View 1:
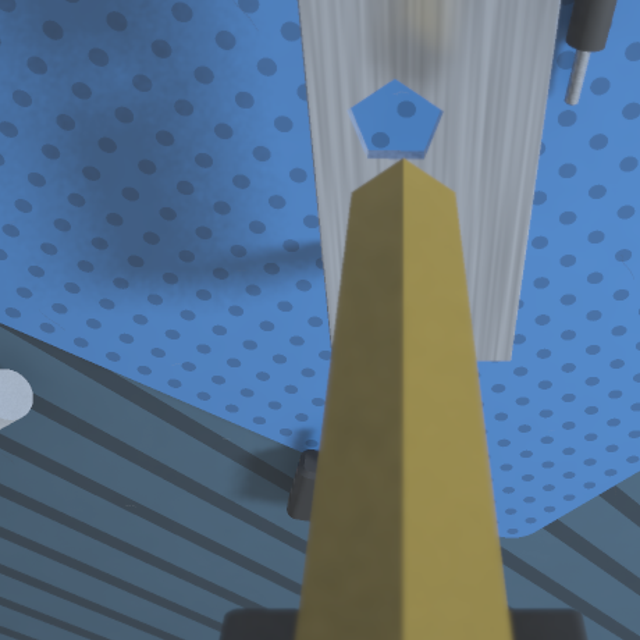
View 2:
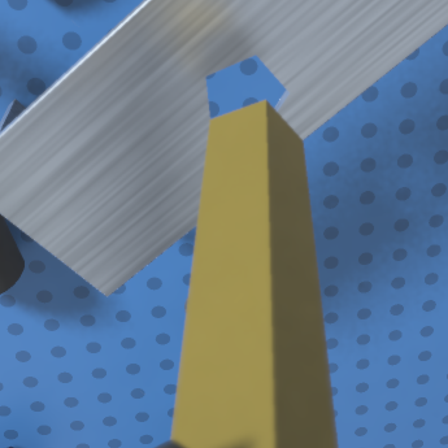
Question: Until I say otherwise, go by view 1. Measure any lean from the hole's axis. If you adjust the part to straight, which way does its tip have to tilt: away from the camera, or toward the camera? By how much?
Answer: Toward the camera, 8.2 degrees
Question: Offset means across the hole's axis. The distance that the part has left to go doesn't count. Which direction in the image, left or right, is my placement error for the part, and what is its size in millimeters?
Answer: Right, 2.5 mm
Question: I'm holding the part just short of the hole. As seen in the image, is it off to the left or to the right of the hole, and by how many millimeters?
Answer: To the right, 2.5 mm
